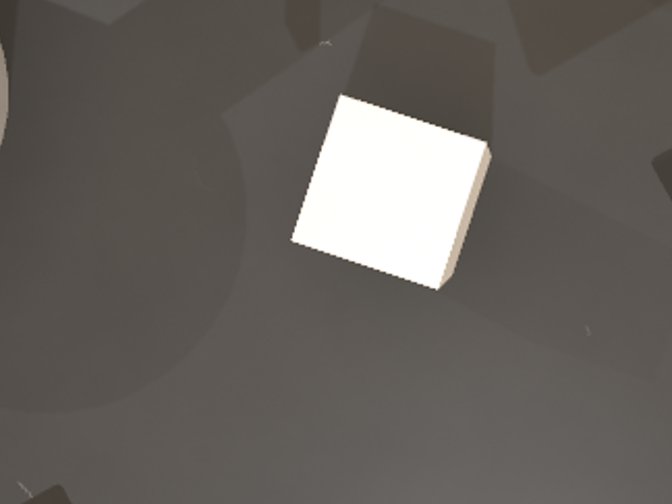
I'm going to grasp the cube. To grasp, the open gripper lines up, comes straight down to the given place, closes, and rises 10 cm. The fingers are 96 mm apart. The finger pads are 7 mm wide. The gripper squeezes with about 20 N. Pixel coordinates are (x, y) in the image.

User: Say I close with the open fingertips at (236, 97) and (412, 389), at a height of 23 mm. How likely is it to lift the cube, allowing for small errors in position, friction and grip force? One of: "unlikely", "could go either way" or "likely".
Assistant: unlikely
